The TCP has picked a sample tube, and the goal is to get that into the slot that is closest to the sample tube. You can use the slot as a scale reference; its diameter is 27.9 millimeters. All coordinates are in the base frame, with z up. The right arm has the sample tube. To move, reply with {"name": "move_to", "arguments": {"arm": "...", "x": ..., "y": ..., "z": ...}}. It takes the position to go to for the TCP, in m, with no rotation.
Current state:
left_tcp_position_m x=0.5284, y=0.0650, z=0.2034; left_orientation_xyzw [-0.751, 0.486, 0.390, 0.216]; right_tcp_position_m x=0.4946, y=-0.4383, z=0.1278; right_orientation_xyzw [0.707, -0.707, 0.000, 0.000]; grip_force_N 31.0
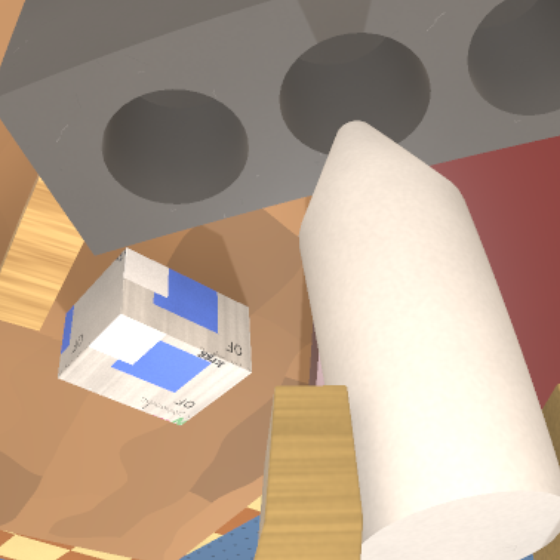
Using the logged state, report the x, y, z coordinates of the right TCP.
x=0.4946, y=-0.4383, z=0.1278
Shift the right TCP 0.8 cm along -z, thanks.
{"name": "move_to", "arguments": {"arm": "right", "x": 0.4946, "y": -0.4383, "z": 0.1198}}
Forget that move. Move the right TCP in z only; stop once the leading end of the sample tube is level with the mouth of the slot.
{"name": "move_to", "arguments": {"arm": "right", "x": 0.4946, "y": -0.4383, "z": 0.1194}}
